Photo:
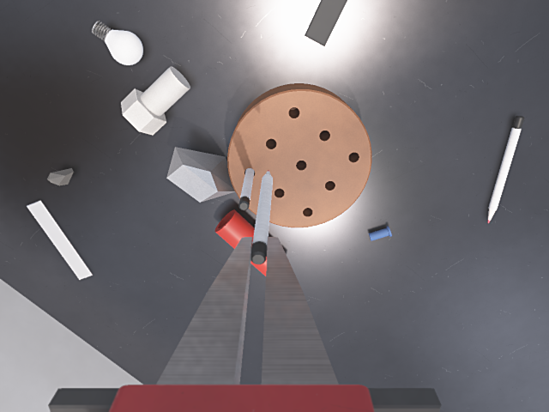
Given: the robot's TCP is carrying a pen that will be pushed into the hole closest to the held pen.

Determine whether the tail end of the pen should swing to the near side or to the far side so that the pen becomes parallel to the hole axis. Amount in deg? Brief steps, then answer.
Leading end at x=268, y=170
50 mm back along its center line: x=264, y=202
If it were straight, that would be at x=267, y=197
The difference has a component of 4.5 px to the far side
At about 1.55 px/mm, that's 4.5 / 1.55 = 2.9 mm
Its tail end leans asin(2.9 / 50) = 3° that way, so its leading end points to the near side
Final answer: 3° to the near side

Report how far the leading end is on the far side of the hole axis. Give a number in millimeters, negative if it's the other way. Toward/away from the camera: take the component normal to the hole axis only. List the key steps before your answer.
Leading end at x=268, y=170, hole at x=271, y=144
Gap along the axis ≈ 58.6 mm
Pushed straight in, it lands at x=269, y=147
Its miss has a component of 3.7 px to the far side
Scale that way ≈ 1.16 px/mm
Offset = 3.7 / 1.16 = 3.2 mm
Final answer: 3.2

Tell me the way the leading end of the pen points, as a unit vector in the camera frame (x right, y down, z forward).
[0.03, -0.47, 0.88]
